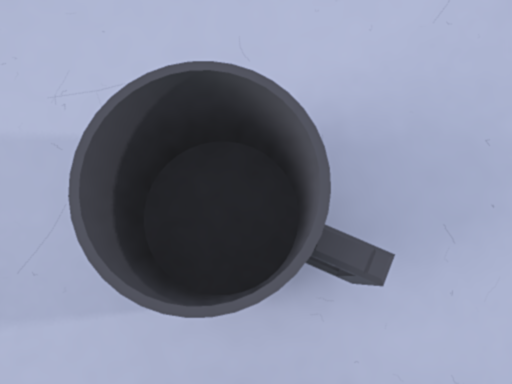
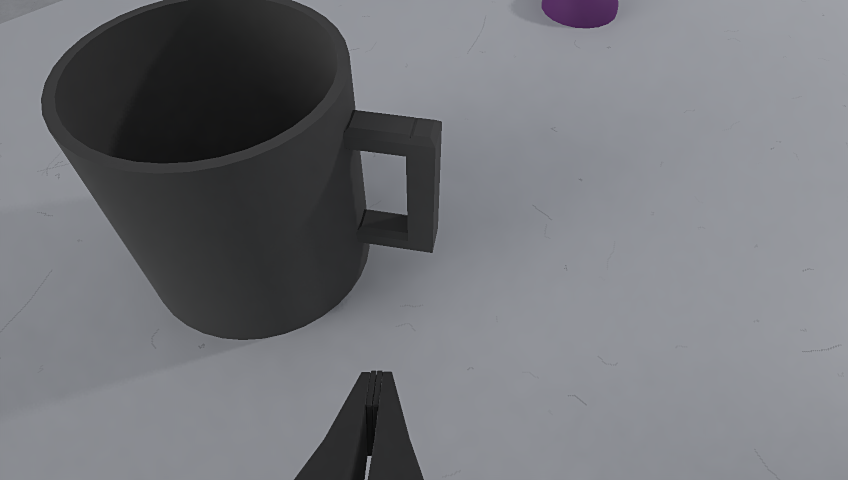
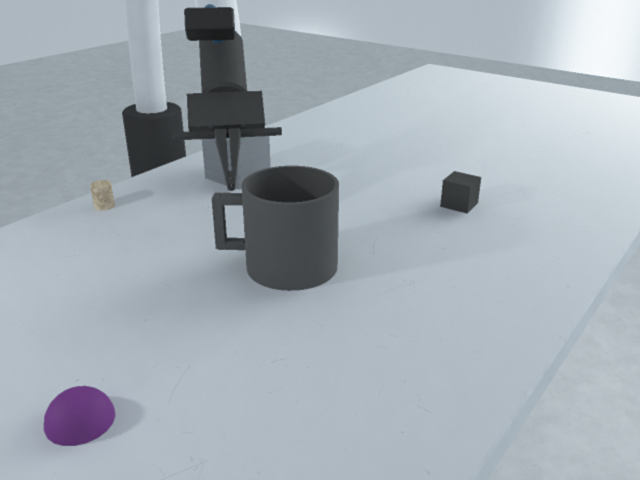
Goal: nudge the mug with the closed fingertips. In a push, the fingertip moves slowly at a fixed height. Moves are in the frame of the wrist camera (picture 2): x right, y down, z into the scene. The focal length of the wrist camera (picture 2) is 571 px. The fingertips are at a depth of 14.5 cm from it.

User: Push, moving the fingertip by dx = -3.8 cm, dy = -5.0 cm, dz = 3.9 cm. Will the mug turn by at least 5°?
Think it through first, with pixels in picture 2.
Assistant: The push goes from (377, 393) to (270, 204).
In picture 2, it goes mostly up.
The center of mass is at (258, 187). Projected to the push's height, it's at (250, 163).
The push's line passes through the center of mass.
Pushing up, through the center of mass, slides it with almost no turn.
Answer: No
